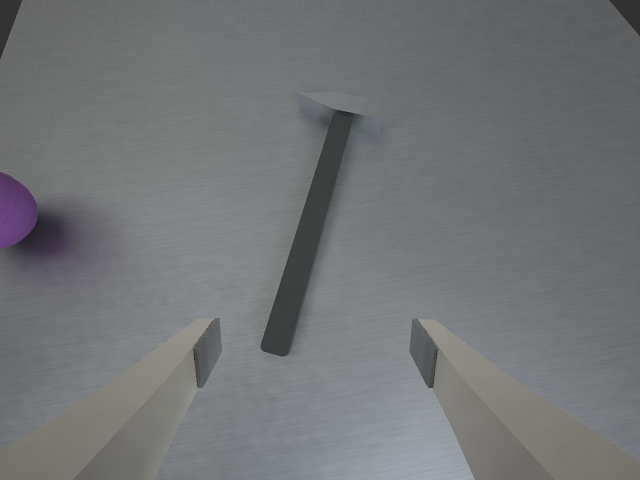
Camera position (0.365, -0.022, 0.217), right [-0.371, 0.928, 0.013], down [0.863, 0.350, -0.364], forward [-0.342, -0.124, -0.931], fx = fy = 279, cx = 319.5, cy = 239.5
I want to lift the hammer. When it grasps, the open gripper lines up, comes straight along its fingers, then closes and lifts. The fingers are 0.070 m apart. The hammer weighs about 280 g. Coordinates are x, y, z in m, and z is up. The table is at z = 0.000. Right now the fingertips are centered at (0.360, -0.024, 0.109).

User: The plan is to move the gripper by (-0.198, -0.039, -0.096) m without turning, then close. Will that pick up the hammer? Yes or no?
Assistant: Yes

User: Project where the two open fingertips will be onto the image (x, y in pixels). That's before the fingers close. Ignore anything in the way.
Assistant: (319, 119) and (392, 120)

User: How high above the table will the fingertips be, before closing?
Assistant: 0.012 m
